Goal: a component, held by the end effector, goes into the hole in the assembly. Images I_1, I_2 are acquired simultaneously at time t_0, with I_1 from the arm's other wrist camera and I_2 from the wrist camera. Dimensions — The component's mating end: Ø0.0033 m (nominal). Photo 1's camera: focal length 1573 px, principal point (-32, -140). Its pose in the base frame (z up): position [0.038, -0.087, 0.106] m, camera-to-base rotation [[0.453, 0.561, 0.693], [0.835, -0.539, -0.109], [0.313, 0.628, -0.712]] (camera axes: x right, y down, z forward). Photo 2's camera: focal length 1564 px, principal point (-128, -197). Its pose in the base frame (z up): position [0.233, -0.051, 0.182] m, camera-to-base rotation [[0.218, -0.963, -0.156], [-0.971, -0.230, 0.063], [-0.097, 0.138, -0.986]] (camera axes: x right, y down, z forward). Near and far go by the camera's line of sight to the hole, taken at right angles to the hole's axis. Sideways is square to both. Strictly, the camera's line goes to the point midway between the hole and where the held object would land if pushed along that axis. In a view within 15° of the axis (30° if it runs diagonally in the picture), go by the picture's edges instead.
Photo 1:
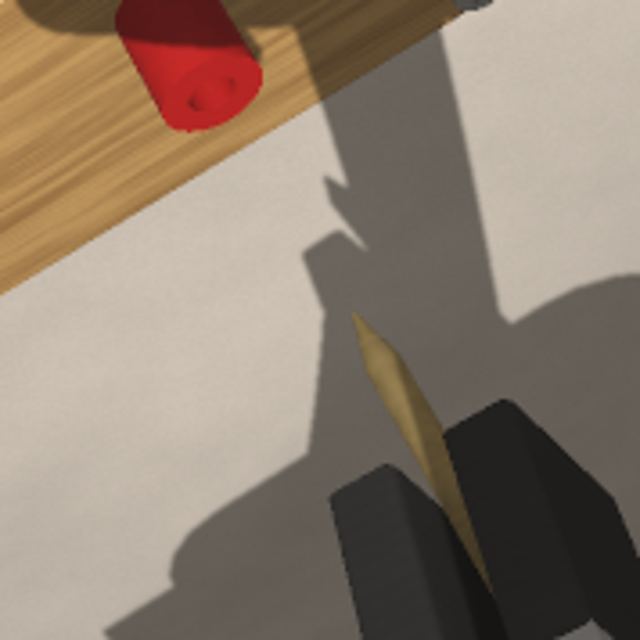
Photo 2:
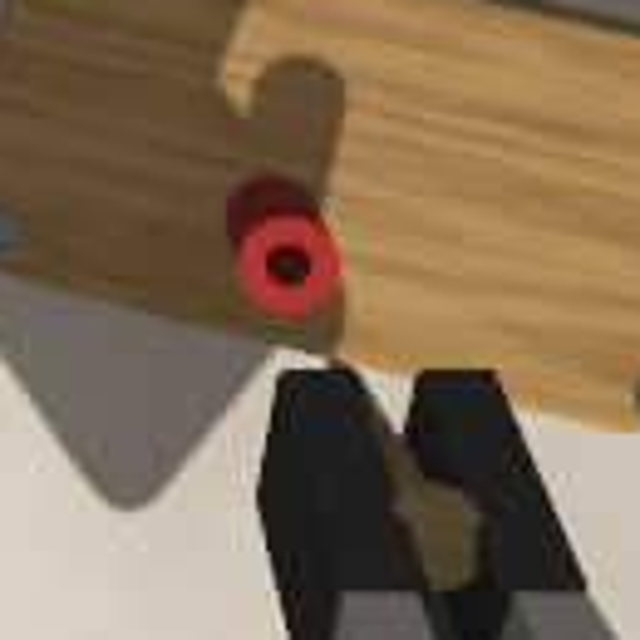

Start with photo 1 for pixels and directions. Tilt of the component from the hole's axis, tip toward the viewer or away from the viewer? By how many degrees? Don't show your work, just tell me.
toward, 6 degrees
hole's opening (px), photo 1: (212, 94)
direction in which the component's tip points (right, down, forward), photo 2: [0.06, -0.04, 1.00]
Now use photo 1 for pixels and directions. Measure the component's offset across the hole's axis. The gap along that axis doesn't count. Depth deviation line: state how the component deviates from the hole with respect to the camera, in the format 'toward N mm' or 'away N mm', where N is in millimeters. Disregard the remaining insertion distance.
away 2 mm
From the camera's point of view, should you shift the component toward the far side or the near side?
The near side
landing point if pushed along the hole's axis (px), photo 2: (284, 244)
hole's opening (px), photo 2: (288, 265)
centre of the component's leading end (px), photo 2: (330, 359)
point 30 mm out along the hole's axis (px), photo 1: (363, 356)
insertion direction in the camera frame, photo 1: [-0.31, -0.63, 0.71]
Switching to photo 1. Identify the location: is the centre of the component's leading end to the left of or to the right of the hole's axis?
right
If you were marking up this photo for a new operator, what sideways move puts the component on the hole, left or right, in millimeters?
Left, 1 mm
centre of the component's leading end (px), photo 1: (354, 313)
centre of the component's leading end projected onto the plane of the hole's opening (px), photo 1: (228, 99)
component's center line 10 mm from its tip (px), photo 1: (415, 419)
